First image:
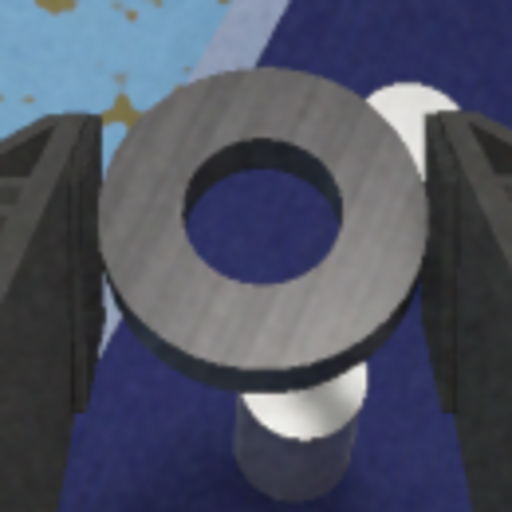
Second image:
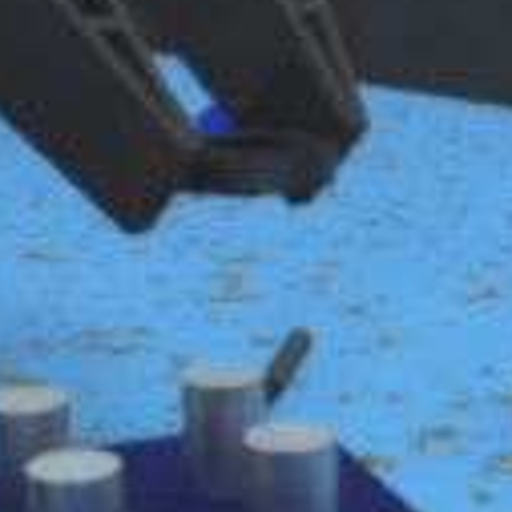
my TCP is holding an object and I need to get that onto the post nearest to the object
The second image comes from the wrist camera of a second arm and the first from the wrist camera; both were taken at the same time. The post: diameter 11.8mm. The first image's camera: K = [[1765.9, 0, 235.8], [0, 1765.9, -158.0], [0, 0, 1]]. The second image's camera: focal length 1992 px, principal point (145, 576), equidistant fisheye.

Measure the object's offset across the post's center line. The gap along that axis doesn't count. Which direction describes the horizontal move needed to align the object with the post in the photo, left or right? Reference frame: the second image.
Left
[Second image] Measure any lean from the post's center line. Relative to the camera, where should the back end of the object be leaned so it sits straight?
Toward the camera
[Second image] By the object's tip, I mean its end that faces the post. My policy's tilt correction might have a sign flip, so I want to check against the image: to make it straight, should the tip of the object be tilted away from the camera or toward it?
The tip should be tilted away from the camera.
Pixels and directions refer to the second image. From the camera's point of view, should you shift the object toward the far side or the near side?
The near side
